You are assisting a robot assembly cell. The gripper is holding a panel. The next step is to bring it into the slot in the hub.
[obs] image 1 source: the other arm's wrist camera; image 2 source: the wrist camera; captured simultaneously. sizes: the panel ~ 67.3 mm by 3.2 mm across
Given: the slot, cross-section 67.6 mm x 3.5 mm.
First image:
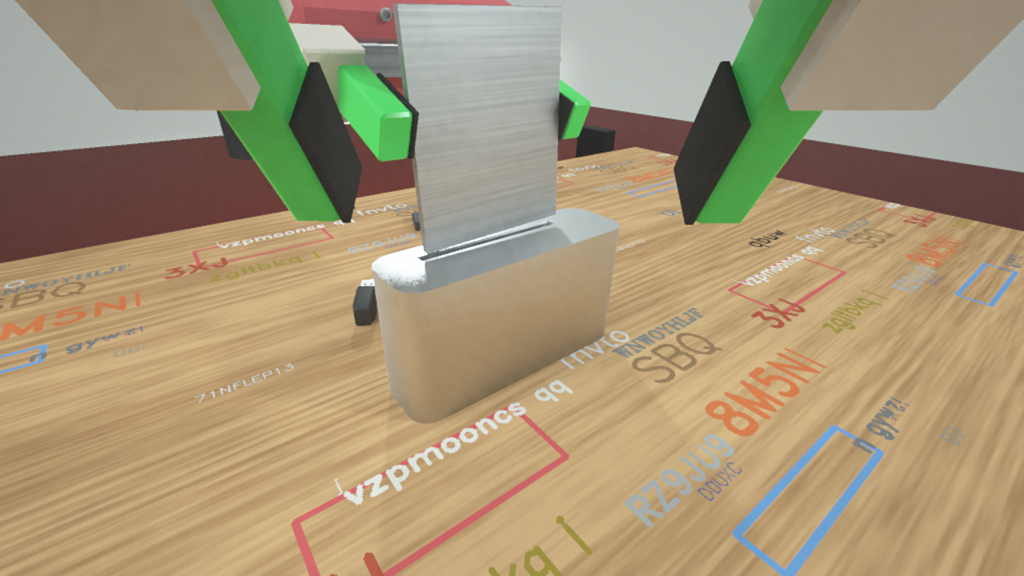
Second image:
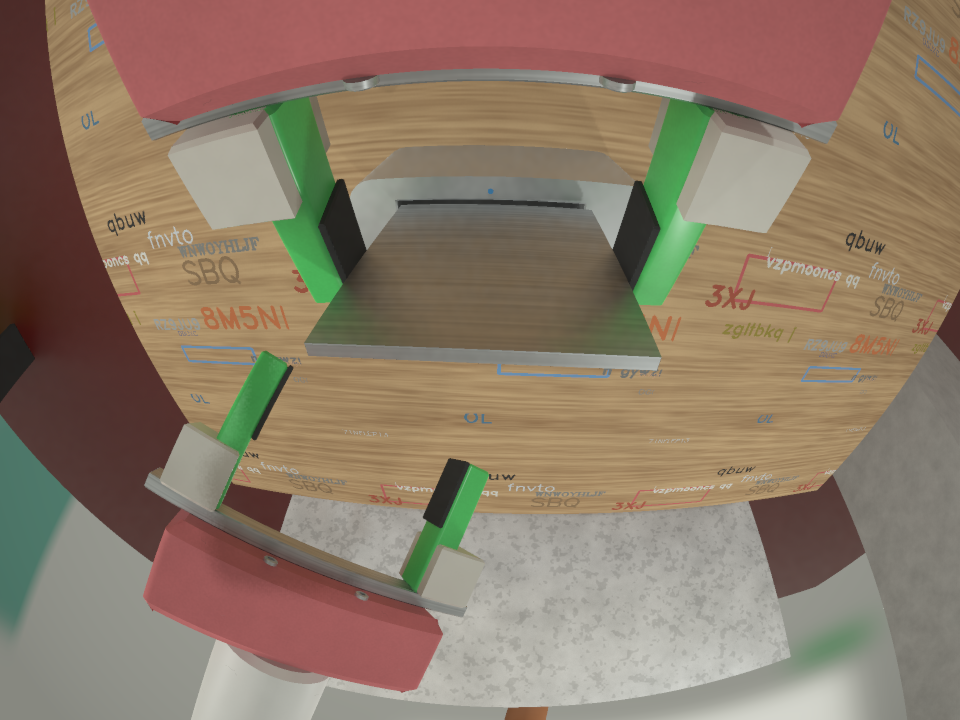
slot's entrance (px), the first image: x=491, y=239
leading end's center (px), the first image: x=495, y=231
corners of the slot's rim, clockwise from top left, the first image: x=418, y=257, x=547, y=221, x=552, y=223, x=422, y=260
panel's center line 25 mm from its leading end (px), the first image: x=492, y=173
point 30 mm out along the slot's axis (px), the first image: x=490, y=168
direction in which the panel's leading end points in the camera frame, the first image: [0.02, 0.87, 0.49]
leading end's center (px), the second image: x=495, y=208
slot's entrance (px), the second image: x=490, y=204
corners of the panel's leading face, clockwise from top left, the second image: x=401, y=204, x=591, y=209, x=590, y=218, x=402, y=213
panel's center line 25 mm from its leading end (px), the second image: x=492, y=234
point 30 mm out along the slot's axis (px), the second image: x=488, y=237
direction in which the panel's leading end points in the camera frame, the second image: [0.07, -0.64, 0.77]
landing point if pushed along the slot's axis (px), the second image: x=495, y=205
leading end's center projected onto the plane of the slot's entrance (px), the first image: x=495, y=238
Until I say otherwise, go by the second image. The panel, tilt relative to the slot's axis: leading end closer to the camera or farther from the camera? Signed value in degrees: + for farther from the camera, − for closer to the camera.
1
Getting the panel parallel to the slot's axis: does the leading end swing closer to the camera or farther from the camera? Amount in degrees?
1° closer
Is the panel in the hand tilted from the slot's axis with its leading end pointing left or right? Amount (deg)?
2° right
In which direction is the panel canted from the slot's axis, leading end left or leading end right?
right
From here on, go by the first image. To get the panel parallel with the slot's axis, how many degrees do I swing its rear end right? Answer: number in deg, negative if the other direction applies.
2
